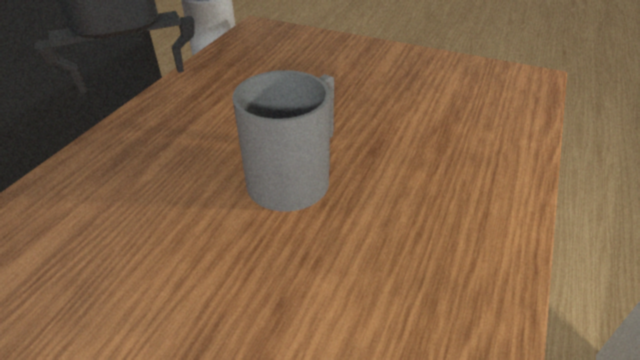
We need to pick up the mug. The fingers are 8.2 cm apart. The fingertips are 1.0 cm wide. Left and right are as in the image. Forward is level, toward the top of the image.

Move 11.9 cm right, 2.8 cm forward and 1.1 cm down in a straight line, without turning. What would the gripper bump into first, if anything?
Nothing
